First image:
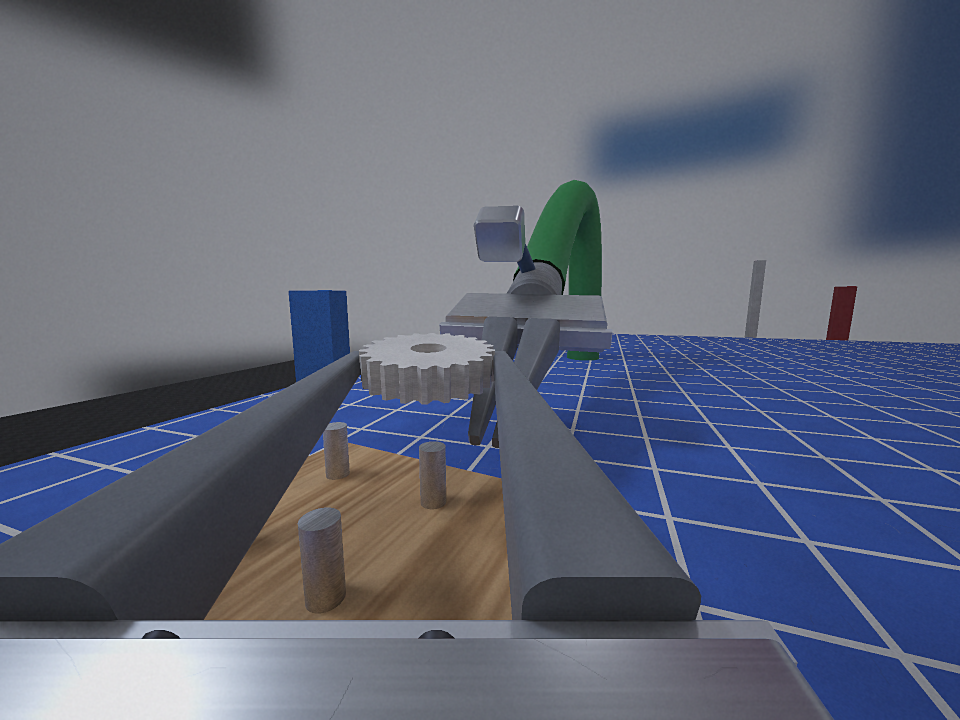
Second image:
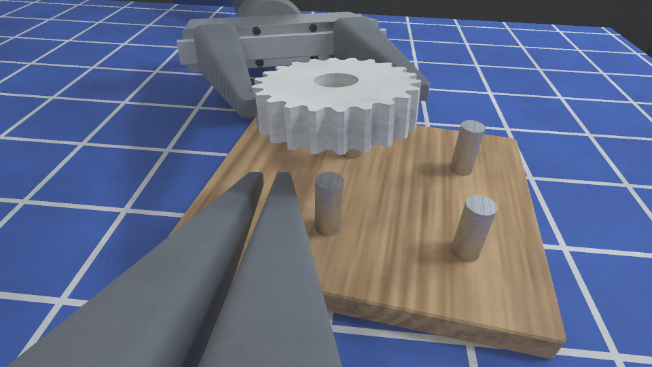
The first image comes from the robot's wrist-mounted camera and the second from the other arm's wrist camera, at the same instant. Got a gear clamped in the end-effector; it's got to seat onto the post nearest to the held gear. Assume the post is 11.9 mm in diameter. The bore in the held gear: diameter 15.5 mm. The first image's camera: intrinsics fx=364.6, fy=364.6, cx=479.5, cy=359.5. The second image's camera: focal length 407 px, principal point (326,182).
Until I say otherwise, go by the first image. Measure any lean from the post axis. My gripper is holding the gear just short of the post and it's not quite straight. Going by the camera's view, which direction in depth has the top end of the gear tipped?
Toward the camera
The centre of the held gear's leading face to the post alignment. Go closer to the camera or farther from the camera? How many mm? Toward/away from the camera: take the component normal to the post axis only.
closer, 2.7 mm
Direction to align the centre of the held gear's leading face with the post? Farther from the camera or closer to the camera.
closer
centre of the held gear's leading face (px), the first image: (429,378)
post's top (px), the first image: (432,446)
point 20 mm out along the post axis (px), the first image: (431,403)
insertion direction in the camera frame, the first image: [0.00, 0.99, 0.17]
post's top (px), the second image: (329,180)
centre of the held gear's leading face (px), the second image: (336,117)
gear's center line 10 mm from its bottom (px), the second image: (336,90)
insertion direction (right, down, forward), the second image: [-0.02, 0.78, 0.63]
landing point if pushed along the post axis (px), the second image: (333,183)
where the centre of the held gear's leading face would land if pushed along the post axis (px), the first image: (430,444)
